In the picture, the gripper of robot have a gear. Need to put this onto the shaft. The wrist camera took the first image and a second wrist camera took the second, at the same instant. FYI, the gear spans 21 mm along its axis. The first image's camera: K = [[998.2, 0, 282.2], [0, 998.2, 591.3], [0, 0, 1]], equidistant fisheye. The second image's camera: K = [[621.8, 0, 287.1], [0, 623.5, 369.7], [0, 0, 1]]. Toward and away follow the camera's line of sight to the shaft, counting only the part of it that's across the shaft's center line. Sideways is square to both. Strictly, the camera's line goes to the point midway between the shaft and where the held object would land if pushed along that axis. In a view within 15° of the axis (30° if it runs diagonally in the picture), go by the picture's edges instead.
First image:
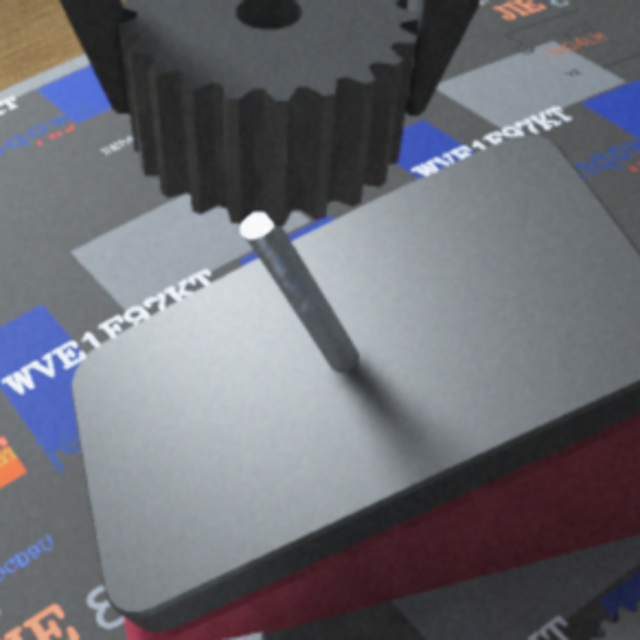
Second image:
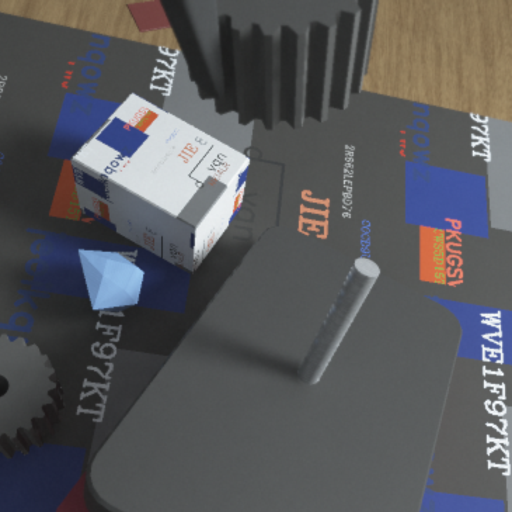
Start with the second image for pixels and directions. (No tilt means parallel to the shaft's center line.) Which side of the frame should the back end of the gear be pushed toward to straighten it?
Right
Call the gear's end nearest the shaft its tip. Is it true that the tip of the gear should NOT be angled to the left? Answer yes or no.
no
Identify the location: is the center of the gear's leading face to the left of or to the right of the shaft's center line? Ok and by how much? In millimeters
39.1 mm left
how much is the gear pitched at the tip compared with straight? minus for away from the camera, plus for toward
-22°
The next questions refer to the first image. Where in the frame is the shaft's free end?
(258, 223)
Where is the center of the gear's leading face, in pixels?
(267, 132)
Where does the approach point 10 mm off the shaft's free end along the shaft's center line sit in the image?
(236, 190)
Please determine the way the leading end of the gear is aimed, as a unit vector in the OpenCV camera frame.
[-0.02, 0.39, 0.92]
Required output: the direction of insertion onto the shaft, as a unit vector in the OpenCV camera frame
[0.40, 0.39, 0.83]
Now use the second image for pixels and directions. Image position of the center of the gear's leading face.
(277, 60)
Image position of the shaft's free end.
(367, 267)
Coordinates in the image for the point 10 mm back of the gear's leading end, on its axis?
(278, 17)
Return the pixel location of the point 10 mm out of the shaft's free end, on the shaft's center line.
(382, 239)
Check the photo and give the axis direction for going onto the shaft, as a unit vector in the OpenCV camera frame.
[-0.31, 0.62, 0.72]
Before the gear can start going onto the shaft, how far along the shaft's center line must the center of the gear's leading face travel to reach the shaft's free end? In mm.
44.3 mm
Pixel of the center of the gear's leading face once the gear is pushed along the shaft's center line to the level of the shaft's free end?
(226, 226)
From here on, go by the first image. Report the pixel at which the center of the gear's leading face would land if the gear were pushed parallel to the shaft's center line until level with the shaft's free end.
(373, 316)
